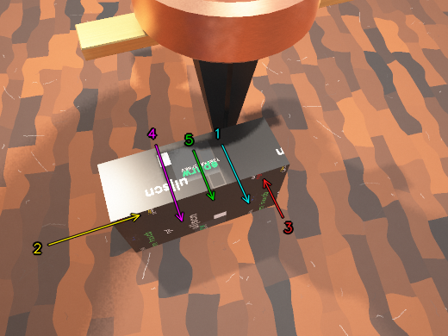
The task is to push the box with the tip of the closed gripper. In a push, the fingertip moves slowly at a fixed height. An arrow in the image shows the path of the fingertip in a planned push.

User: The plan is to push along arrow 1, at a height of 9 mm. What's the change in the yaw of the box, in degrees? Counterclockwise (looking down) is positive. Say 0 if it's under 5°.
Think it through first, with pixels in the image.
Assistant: The push goes from (222, 145) to (248, 202).
In the image, it goes mostly down.
The center of mass is at (197, 187). Projected to the push's height, it's at (198, 200).
The push's line passes right of the center of mass.
Pushing down, right of the center of mass, turns it clockwise.
Answer: -36
